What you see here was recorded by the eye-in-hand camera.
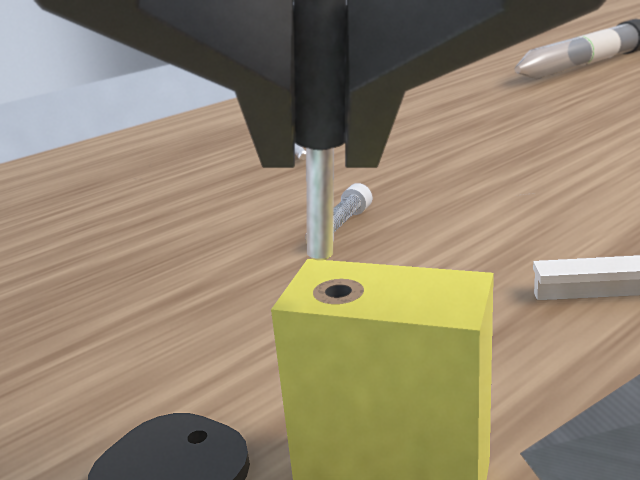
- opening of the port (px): (338, 291)
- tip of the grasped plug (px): (320, 256)
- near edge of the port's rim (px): (339, 298)
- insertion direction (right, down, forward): [0.08, 0.90, 0.43]
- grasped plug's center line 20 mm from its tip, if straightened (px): (308, 129)
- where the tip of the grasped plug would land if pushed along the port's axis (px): (324, 306)
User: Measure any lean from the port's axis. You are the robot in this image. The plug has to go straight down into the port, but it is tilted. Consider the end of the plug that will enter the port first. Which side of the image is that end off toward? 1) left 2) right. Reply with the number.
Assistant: 1
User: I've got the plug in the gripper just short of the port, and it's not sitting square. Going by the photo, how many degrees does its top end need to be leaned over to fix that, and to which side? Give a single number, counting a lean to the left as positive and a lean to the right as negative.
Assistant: 5°
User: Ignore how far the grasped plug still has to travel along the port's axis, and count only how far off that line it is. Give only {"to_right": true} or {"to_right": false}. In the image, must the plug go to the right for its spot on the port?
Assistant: {"to_right": true}
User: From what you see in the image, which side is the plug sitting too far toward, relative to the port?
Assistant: The left
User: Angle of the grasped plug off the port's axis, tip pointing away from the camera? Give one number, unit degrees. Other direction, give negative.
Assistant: -1
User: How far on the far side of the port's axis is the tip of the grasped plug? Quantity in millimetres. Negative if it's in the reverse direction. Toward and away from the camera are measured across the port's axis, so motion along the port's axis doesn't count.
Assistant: -4
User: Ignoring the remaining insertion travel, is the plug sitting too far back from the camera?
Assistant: No.
